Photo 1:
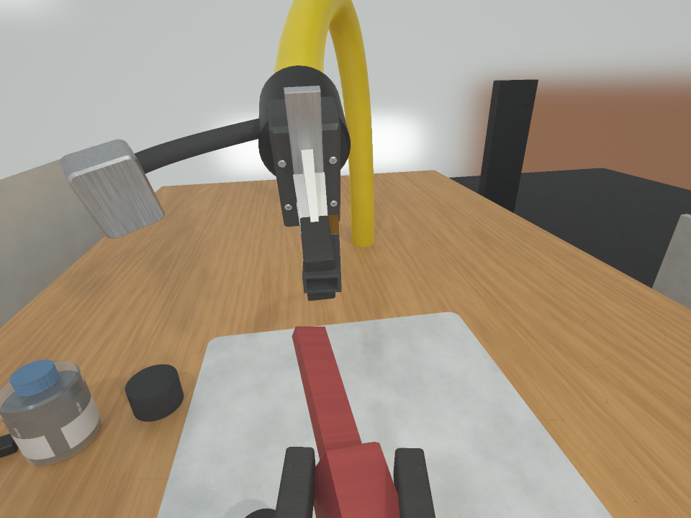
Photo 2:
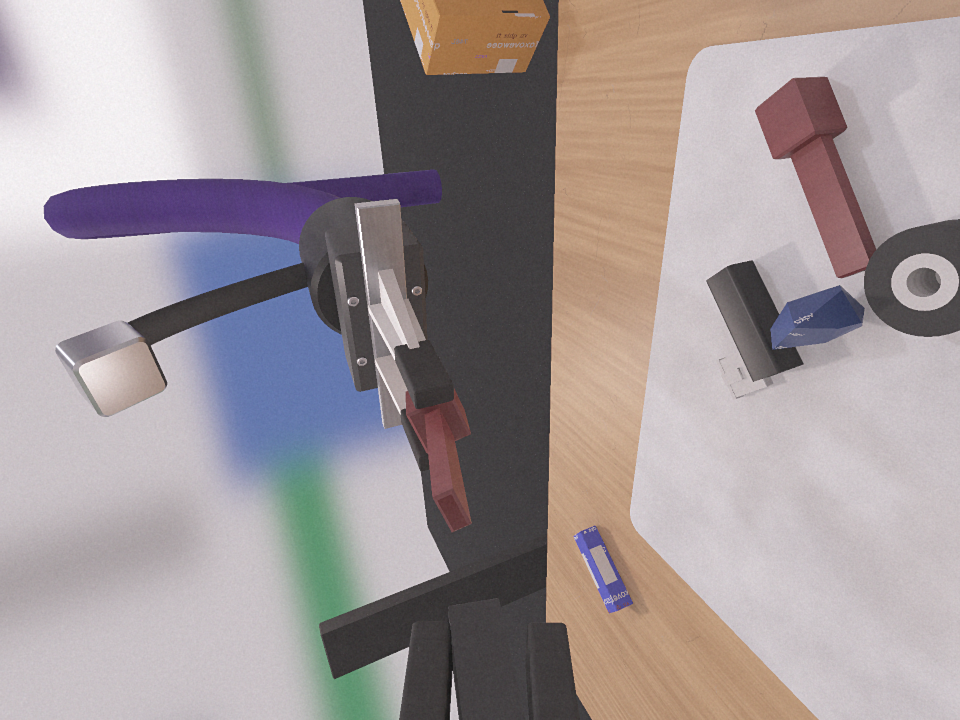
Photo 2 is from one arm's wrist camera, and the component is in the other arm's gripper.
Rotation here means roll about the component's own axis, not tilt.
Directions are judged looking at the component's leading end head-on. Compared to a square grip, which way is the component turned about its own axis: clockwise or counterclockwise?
Counterclockwise
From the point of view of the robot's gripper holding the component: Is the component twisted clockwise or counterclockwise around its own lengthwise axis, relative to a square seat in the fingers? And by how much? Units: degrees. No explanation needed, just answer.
22 degrees clockwise
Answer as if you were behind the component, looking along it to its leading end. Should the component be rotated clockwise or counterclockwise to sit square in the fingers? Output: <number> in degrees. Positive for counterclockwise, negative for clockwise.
+22
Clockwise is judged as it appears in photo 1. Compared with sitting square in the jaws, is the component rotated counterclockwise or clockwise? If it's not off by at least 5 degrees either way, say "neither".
Clockwise
